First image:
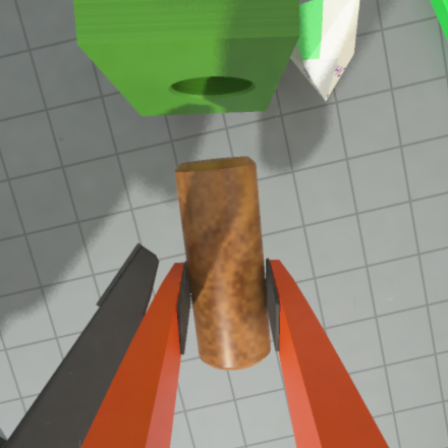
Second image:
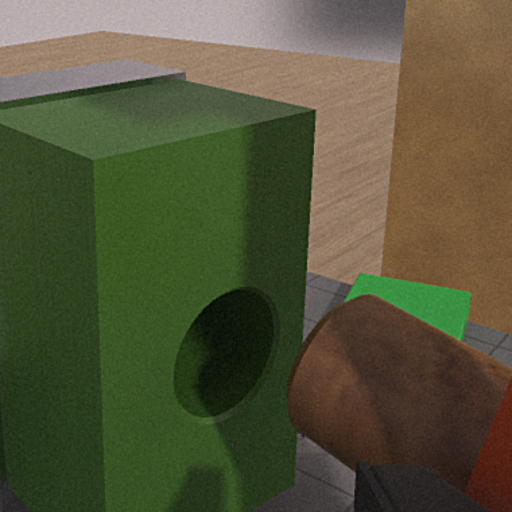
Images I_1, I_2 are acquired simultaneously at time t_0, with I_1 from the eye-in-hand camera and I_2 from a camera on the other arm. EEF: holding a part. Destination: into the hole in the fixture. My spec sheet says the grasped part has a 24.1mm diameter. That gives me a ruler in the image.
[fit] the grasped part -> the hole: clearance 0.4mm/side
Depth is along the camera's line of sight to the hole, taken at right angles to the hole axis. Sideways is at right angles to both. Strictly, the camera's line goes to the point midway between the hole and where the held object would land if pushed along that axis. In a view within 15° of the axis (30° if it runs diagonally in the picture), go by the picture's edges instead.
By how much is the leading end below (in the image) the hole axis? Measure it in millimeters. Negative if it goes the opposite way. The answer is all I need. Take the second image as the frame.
-8
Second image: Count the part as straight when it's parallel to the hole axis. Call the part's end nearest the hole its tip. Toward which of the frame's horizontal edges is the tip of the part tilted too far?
Toward the top edge
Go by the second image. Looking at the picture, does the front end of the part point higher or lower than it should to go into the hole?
higher
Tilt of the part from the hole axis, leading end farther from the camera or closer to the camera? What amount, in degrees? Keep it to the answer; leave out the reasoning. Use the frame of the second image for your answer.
8° closer
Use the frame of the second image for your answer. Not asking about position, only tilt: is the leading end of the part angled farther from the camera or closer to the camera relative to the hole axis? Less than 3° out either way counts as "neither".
Closer
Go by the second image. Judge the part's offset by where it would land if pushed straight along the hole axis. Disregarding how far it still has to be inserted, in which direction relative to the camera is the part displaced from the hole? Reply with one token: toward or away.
toward
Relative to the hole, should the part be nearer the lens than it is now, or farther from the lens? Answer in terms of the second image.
Farther
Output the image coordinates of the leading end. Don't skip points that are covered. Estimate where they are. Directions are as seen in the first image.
(214, 160)
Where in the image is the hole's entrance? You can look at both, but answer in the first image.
(212, 88)
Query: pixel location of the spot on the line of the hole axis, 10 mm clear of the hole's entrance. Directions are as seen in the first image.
(213, 122)
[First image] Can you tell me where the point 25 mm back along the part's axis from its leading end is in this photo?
(223, 243)
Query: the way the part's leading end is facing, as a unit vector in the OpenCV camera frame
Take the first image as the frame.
[-0.10, -0.95, -0.30]
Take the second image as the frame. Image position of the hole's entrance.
(229, 356)
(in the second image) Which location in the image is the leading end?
(328, 357)
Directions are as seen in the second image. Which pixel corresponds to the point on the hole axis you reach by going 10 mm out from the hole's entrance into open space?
(269, 379)
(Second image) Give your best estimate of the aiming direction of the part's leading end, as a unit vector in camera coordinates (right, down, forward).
[-0.65, -0.36, 0.67]
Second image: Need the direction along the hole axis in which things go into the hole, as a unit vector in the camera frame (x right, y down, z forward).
[-0.60, -0.25, 0.76]
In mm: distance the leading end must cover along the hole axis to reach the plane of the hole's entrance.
22 mm
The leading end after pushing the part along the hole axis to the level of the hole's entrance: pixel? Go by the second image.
(229, 306)
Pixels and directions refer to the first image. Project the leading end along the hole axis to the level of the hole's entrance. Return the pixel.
(210, 79)
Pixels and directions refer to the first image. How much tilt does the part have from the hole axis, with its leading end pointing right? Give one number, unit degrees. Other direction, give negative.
-3
